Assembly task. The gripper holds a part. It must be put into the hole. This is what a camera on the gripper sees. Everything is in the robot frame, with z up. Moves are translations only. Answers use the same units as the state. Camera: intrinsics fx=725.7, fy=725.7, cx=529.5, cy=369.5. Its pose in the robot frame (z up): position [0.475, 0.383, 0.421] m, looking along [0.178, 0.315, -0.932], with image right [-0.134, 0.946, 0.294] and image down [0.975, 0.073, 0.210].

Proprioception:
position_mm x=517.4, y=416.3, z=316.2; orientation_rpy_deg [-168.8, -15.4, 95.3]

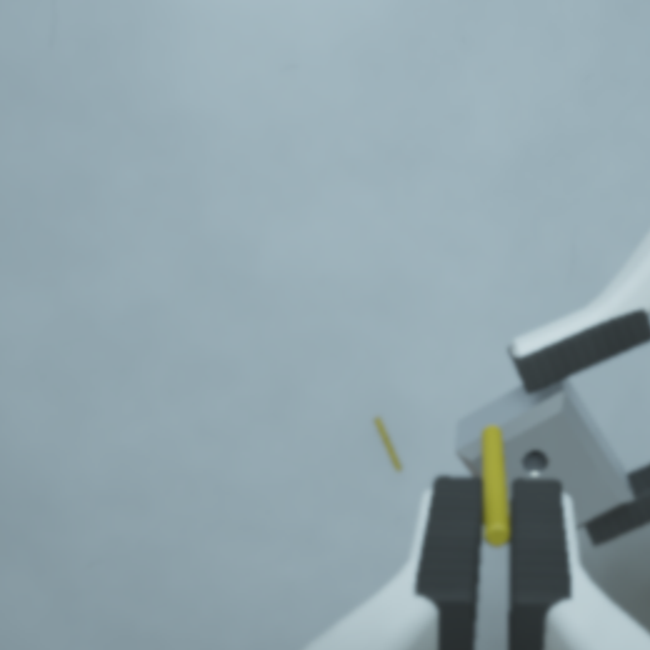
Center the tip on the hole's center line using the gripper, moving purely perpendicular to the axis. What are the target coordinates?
x=523.9, y=425.9, z=317.0
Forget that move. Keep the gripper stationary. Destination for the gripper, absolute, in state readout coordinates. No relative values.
x=517.4, y=416.3, z=316.2
